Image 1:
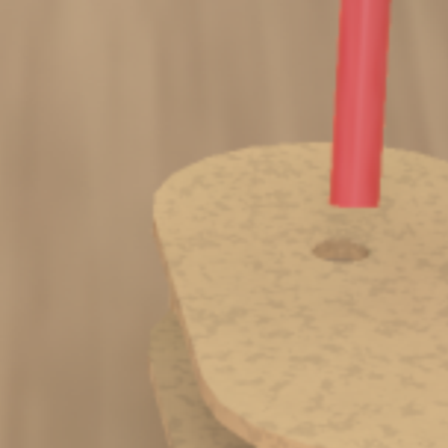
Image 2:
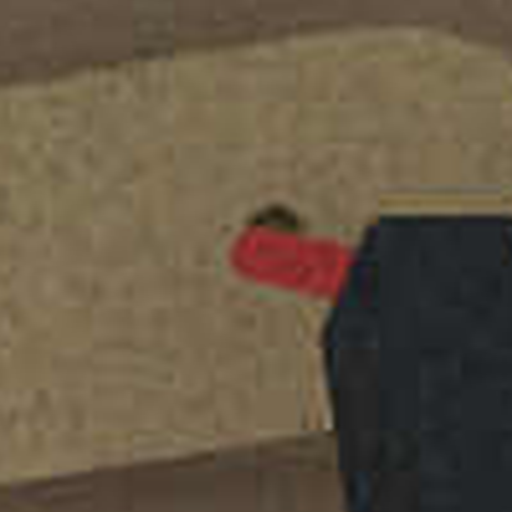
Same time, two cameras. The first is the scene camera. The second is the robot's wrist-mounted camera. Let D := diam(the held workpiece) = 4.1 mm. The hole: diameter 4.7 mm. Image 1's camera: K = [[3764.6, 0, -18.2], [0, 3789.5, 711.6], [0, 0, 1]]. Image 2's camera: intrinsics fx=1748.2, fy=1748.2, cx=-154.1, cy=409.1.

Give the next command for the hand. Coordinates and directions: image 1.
Tilt the held workpiece's rear end 17 deg toward the camera, pivoting on its tip. Shift the held workpiece 1 mm left and 3 mm away from the camera. Then push it straight in.

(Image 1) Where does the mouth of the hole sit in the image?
(340, 250)

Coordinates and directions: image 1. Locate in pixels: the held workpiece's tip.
(354, 205)

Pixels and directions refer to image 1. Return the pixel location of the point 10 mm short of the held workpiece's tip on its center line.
(361, 82)

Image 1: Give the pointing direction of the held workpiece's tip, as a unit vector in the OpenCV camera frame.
[-0.03, 0.97, 0.24]

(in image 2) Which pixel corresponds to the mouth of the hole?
(276, 235)

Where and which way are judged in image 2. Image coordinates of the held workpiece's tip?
(254, 253)

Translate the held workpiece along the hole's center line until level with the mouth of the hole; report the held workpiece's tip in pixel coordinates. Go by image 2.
(239, 245)

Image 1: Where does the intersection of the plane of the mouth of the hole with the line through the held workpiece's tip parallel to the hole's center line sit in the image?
(350, 264)

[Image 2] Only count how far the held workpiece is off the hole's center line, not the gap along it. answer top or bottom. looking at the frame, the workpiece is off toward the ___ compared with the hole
bottom

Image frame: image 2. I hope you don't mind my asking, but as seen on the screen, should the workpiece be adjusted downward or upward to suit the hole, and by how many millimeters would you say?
Upward, 1 mm
